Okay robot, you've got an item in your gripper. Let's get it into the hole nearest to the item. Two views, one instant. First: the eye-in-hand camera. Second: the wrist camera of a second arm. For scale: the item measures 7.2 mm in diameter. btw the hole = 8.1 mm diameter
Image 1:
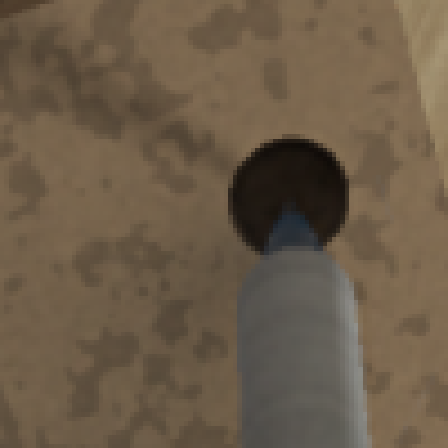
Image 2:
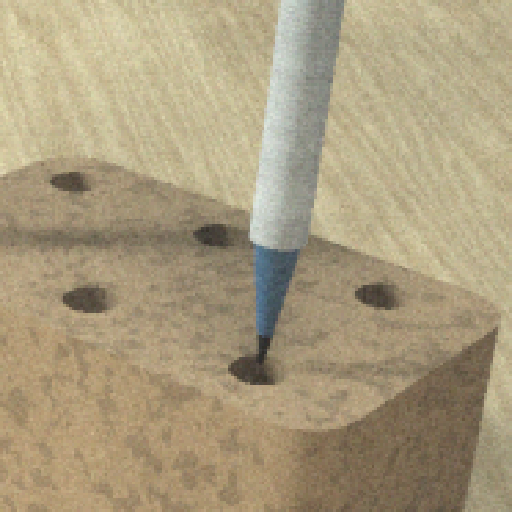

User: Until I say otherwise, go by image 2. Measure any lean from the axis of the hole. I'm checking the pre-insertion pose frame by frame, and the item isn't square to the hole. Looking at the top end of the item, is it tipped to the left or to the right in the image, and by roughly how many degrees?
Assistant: To the right, about 3°
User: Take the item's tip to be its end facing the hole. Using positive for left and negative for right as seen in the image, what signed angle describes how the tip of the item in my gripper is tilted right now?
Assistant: 3°
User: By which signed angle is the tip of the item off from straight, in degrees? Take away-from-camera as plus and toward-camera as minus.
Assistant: -2°
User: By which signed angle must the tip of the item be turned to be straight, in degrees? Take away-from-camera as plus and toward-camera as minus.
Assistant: +2°
